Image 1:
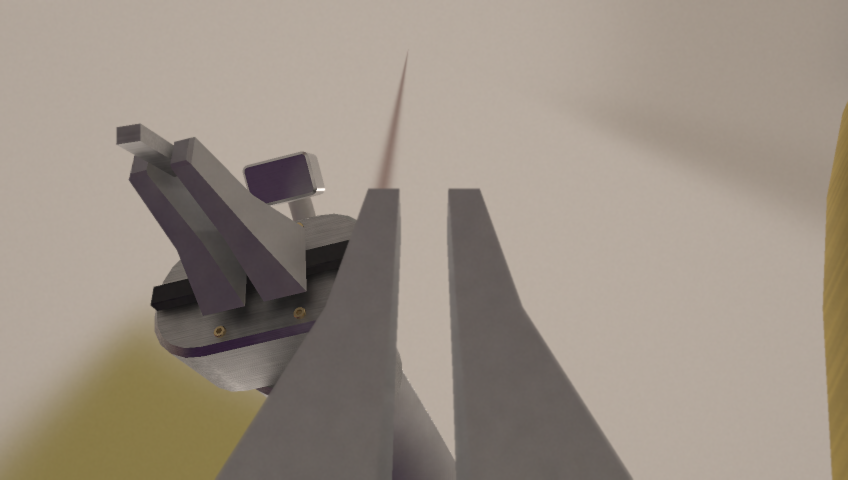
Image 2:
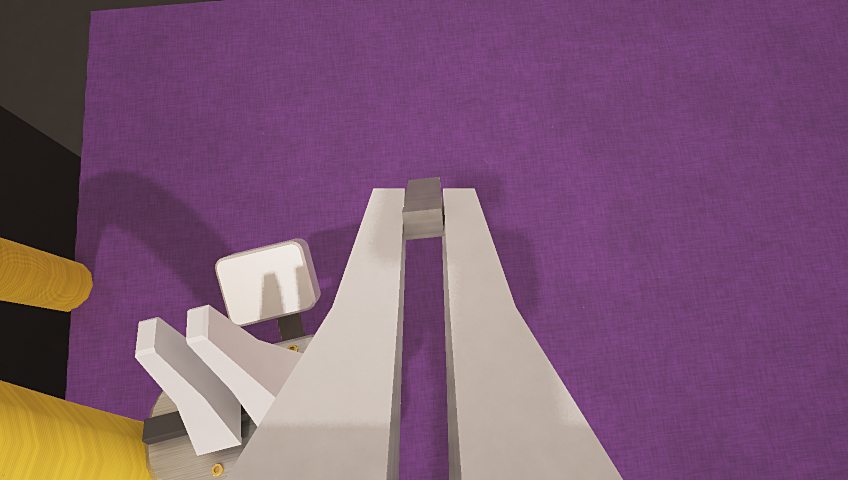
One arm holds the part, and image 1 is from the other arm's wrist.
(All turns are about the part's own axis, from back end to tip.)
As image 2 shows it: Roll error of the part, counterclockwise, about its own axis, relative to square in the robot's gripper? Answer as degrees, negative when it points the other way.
6
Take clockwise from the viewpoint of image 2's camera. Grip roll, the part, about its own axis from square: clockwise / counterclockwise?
Counterclockwise
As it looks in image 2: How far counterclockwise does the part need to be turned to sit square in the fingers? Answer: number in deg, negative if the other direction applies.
-6
